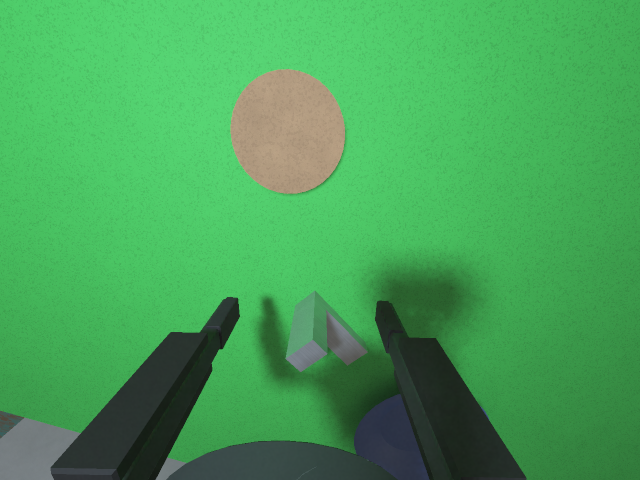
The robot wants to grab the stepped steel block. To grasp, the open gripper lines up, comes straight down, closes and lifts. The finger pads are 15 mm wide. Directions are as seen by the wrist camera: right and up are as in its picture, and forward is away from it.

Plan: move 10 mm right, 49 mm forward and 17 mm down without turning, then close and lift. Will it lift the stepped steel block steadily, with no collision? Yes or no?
Yes

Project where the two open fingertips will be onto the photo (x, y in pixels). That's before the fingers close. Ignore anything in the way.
(267, 311) and (374, 313)

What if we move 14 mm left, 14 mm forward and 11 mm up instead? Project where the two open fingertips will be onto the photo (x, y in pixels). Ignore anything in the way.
(227, 288) and (354, 291)

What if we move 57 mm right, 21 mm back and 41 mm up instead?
(314, 253) and (468, 257)

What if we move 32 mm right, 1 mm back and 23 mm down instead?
(281, 339) and (418, 342)

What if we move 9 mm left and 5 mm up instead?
(226, 300) and (363, 303)
